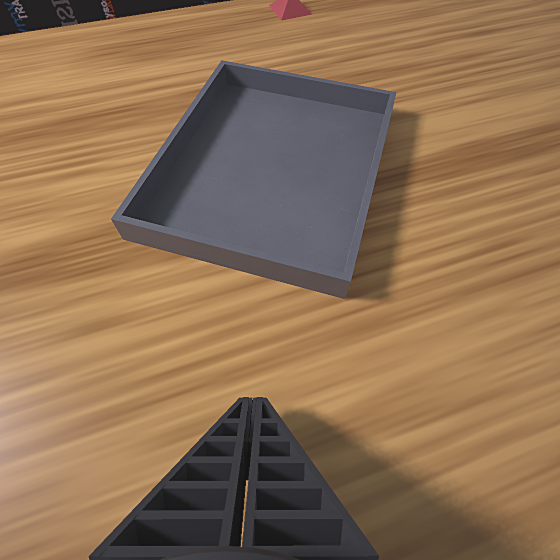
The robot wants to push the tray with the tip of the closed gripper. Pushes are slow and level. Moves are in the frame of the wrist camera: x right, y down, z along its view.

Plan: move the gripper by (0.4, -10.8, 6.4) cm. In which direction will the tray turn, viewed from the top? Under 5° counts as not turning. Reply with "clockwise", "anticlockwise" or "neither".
neither

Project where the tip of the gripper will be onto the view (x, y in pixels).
(268, 192)

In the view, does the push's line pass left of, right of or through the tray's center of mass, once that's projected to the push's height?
Through it

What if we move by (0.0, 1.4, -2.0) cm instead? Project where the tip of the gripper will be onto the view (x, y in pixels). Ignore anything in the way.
(249, 473)
